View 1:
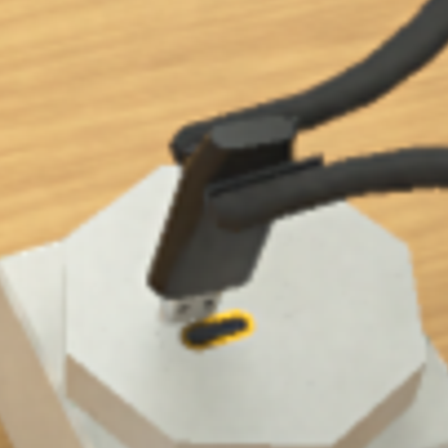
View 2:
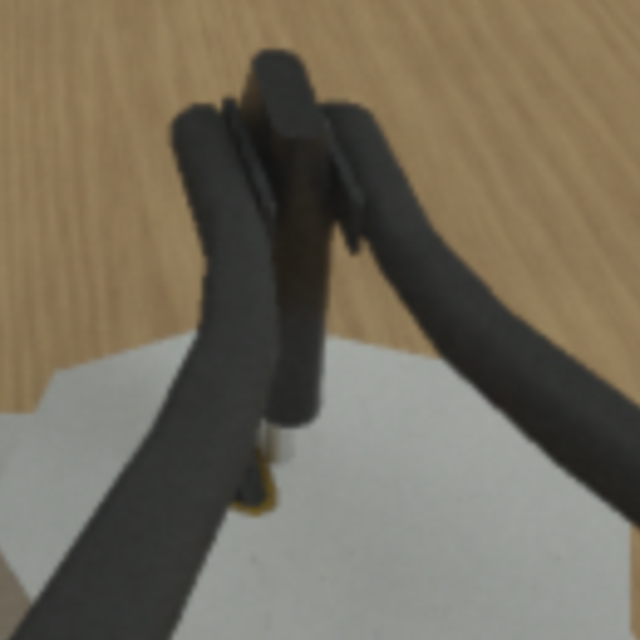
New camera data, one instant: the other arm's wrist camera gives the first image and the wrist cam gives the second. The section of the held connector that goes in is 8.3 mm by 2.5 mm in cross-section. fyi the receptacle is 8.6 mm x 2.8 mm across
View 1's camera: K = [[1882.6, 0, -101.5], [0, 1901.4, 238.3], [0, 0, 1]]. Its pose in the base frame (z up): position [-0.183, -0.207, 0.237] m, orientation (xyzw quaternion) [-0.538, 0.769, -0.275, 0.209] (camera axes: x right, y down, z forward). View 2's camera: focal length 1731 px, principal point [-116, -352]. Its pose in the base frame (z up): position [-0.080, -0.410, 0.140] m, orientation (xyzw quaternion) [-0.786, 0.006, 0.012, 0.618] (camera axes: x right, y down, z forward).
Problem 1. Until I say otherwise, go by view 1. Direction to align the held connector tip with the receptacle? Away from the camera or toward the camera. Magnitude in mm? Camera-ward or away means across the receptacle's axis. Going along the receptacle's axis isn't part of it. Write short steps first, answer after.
View 1: leading end at [185, 315], receptacle at [217, 330]
View 2: leading end at [268, 425], receptacle at [241, 469]
Let g be the gap along the axis, d the offset away from view 1's camera, and s the offset to the right in view 1
s ≈ -4.4 mm
In view 1 it looks 1.2 mm out along the axis: 0.62 g + 0.78 d + 0.01 s = 1.2
In view 2 it looks 3.5 mm out along the axis: 0.78 g - 0.22 d - 0.59 s = 3.5
Solving: g = 1.3 mm, d = 0.6 mm
Final answer: Toward, 0.6 mm

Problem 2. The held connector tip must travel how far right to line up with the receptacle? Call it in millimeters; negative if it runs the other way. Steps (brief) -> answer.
Leading end at [185, 315], receptacle at [217, 330]
Gap along the axis ≈ 1.3 mm
Pushed straight in, it lands at [184, 321]
Its miss has a component of 34.0 px left
Scale that way ≈ 7.8 px/mm
Offset = 34.0 / 7.8 = 4.4 mm
Final answer: +4.4

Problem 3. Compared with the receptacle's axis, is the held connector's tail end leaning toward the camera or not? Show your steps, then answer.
If it were straight, the held connector would be seen about 39° from end-on
It's seen about 43° from end-on
Its tail end leans 43 - 39 = 4° away from the camera, so its leading end points toward the camera
Final answer: No

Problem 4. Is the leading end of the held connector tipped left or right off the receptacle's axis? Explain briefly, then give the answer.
Leading end at [185, 315]
30 mm back along its center line: [246, 150]
If it were straight, that would be at [208, 156]
The difference has a component of 36.4 px right
At about 8.6 px/mm, that's 36.4 / 8.6 = 4.2 mm
Its tail end leans asin(4.2 / 30) = 8° that way, so its leading end points left
Final answer: Left

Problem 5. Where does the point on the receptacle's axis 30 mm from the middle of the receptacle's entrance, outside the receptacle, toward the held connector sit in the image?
[243, 172]

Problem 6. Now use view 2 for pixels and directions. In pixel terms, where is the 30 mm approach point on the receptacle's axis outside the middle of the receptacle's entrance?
[250, 128]

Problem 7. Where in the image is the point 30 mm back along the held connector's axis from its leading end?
[285, 125]

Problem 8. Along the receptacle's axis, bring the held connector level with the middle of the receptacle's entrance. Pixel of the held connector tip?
[268, 439]
